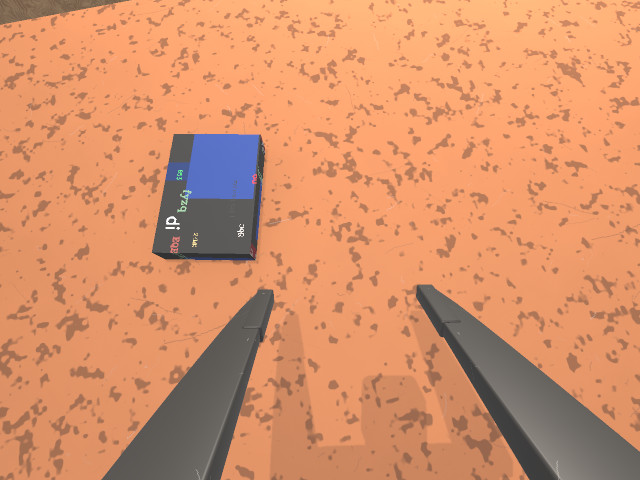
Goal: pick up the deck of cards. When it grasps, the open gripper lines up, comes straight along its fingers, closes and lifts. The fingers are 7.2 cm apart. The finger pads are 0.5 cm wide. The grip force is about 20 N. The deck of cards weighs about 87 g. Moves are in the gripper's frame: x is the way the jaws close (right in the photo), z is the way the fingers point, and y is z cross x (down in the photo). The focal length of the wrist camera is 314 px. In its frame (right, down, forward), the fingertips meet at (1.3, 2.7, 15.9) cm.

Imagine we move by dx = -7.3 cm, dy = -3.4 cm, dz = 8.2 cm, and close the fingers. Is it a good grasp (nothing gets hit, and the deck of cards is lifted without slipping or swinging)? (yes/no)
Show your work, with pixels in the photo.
Open fingertips: (185, 203) and (284, 199)
Their height above the table: 0.8 cm
Way in: a finger hits the deck of cards at (175, 212).
Answer: no
